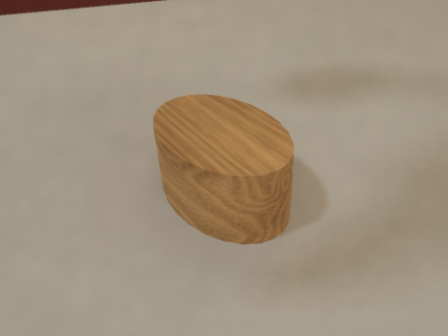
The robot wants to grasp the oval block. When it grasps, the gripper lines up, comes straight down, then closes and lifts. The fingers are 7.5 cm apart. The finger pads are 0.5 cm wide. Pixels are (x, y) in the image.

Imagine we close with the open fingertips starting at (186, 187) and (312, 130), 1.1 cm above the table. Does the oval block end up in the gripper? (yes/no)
no
